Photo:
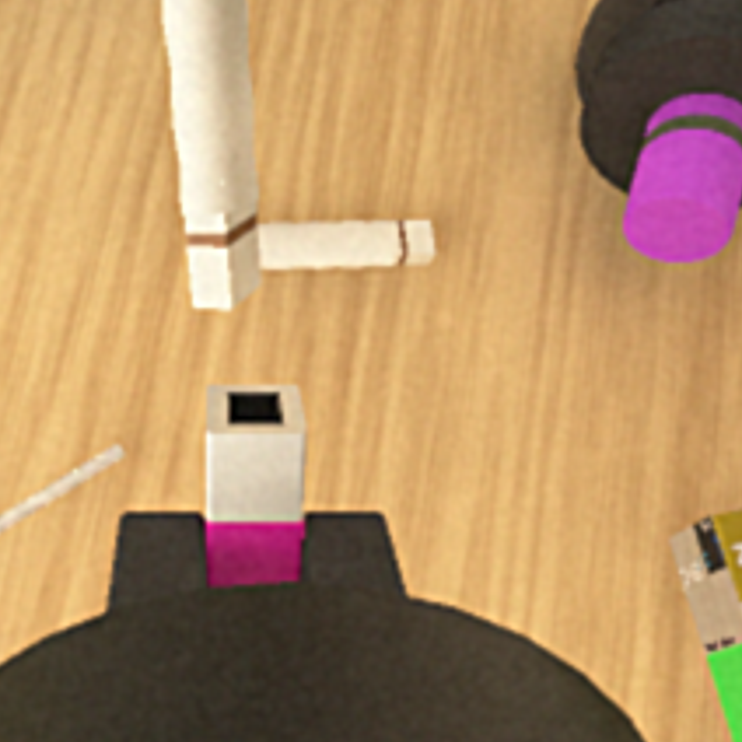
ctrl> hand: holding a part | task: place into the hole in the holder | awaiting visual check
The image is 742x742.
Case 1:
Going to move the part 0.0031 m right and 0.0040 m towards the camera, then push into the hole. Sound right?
Not yet. That move goes the wrong way. Swing the part's tail end 5 deg right, pivoting on its tip. Turn it 24 deg counterclockwise, as seen from its tail end. Move the part 0.0031 m right and 0.0040 m away from the camera. Then slide it straight in.
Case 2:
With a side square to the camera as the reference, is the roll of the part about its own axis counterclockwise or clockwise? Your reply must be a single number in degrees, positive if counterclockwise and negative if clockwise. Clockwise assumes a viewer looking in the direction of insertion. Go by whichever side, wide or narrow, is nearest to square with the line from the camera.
-24
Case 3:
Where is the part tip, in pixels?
[228, 296]
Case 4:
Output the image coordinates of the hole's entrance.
[254, 408]
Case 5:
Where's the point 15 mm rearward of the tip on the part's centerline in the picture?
[216, 145]
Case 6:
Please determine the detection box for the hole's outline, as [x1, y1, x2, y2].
[230, 393, 280, 424]
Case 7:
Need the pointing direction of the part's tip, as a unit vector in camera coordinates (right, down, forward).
[0.08, 0.85, 0.51]
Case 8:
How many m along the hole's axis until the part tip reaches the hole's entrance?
0.0139 m
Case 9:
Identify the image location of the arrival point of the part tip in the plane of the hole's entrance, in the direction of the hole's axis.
[226, 420]
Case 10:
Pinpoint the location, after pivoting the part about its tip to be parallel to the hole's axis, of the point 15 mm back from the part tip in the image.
[229, 144]
